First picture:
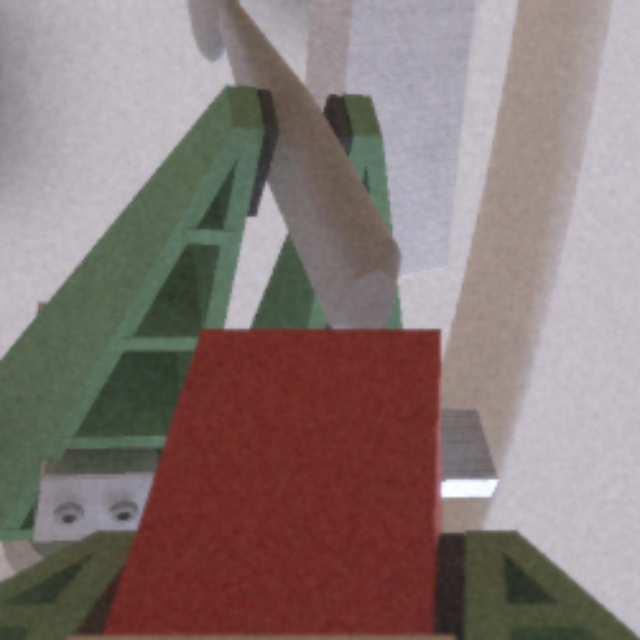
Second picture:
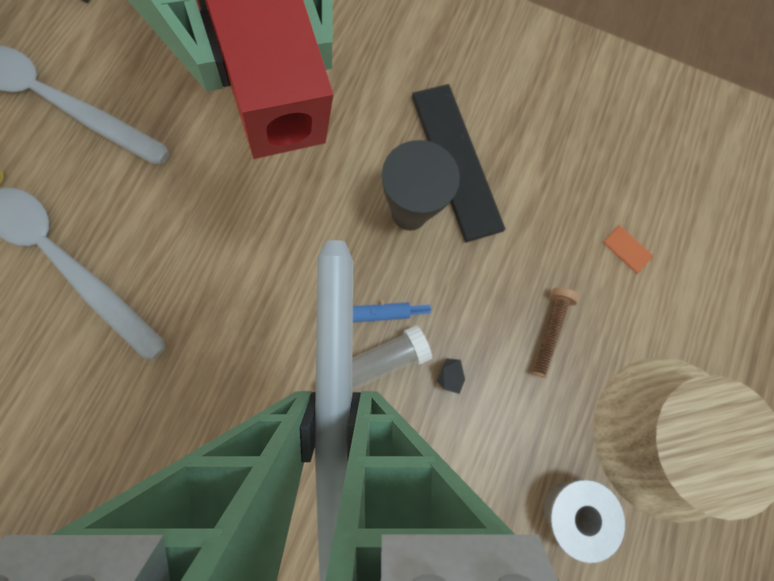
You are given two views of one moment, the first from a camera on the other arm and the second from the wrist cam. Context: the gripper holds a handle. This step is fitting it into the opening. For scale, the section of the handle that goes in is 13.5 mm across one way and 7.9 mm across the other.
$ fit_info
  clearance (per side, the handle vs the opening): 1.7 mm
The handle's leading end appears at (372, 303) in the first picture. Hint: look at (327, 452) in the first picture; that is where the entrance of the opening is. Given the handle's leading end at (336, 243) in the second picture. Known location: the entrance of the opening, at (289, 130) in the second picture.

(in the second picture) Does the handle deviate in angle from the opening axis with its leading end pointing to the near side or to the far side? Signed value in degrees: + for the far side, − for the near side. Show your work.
If it were straight, the handle would be seen about 81° from end-on
It's seen about 80° from end-on
Its tail end leans 81 - 80 = 1° to the near side, so its leading end points to the far side
Final answer: 1

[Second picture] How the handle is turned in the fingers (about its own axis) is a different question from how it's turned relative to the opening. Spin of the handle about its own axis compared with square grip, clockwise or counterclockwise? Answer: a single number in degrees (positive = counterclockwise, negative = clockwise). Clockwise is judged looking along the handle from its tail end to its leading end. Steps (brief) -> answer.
Across its leading end, its midline runs from (326, 243) to (345, 243)
Square in the fingers, that would run from (326, 243) to (345, 243)
So it's rolled about 0°
Final answer: 0

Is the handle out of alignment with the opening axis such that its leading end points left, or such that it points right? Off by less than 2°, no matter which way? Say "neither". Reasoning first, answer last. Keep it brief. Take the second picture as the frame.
Leading end at (336, 243)
50 mm back along its center line: (333, 455)
If it were straight, that would be at (399, 442)
The difference has a component of 66.3 px left
At about 4.29 px/mm, that's 66.3 / 4.29 = 15.5 mm
Its tail end leans asin(15.5 / 50) = 18° that way, so its leading end points right
Final answer: right

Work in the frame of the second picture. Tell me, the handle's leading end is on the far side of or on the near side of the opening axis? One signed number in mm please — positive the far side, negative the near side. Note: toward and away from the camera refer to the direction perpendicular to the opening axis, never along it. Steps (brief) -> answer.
The second picture: leading end at (336, 243), opening at (289, 130)
The first picture: leading end at (372, 303), opening at (327, 452)
Let g be the gap along the axis, d the offset away from the second picture's camera, and s the offset to the right in the second picture
s ≈ 2.4 mm
In the second picture it looks 27.0 mm out along the axis: 0.91 g + 0.41 d = 27.0
In the first picture it looks 16.6 mm out along the axis: 0.61 g + 0.79 d + 0.02 s = 16.6
Solving: g = 31.0 mm, d = -3.0 mm
Final answer: -3.0

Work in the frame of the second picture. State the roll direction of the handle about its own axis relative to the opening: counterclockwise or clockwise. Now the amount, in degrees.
12° counterclockwise

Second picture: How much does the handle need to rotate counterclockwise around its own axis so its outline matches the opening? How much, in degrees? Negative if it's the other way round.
-12
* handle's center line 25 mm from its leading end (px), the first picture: (322, 202)
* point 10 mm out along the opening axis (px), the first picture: (337, 388)
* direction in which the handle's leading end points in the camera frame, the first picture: [0.31, 0.44, -0.84]
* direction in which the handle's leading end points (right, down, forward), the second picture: [0.00, -1.00, 0.07]
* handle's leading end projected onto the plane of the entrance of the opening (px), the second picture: (297, 122)
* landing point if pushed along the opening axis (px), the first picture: (351, 479)

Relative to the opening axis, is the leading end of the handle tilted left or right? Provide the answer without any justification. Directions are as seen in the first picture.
right

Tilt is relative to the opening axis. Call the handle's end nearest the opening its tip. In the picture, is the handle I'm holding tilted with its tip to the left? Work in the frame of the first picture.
No
